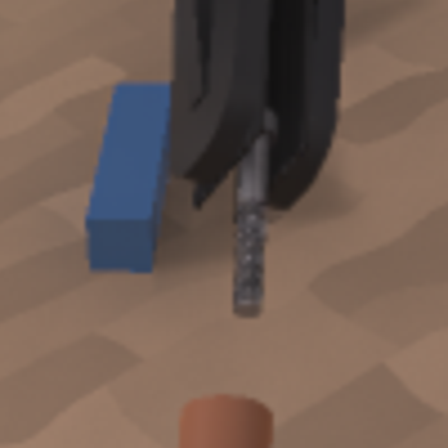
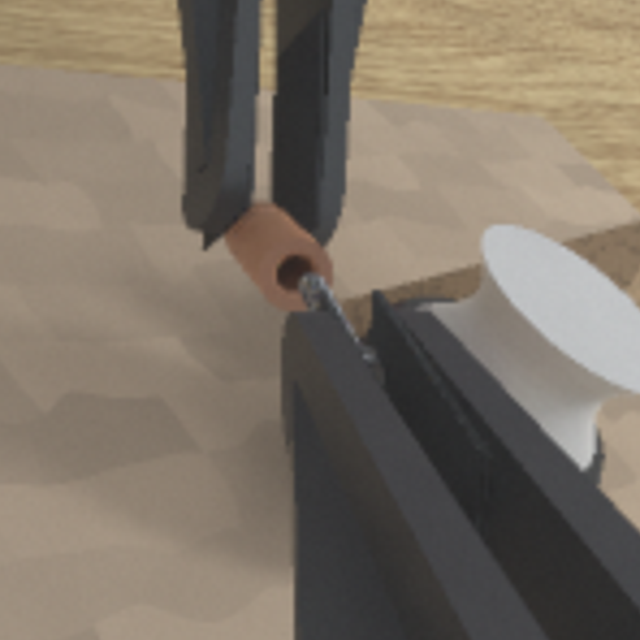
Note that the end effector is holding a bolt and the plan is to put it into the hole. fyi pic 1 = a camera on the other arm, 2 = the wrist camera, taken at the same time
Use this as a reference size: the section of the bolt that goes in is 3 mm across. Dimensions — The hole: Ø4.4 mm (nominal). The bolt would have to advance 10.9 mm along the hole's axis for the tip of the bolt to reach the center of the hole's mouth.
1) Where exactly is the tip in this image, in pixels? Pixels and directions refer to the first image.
(247,310)
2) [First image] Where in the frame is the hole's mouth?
(226,414)
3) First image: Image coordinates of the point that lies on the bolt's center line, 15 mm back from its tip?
(252,191)
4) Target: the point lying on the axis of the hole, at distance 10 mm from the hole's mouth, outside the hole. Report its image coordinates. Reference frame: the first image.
(232,323)
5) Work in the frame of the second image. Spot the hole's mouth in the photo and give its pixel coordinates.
(296,275)
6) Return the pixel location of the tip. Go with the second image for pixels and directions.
(311,286)
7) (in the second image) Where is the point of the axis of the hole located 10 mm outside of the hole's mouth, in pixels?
(316,297)
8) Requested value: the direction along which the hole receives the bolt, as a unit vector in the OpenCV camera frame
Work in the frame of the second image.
[-0.06, -0.22, 0.97]
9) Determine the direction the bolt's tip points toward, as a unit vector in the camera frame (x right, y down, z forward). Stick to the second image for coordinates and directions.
[-0.02, -0.32, 0.95]
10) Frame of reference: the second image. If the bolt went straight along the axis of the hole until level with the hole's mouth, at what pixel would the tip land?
(289,262)
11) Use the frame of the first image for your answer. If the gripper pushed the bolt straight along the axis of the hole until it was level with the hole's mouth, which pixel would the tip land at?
(241,411)
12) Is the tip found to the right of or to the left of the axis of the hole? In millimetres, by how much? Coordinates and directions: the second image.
Left, 0.8 mm
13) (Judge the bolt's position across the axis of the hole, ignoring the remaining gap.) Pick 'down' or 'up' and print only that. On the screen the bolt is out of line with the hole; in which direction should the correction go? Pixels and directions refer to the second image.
down
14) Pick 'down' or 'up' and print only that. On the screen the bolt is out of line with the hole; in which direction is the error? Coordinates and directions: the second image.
up
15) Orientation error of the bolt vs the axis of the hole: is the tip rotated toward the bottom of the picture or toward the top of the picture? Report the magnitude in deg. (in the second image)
Unclear from this view: probably between 13 degrees up and 24 degrees down. I'd look again from closer, or from another side.
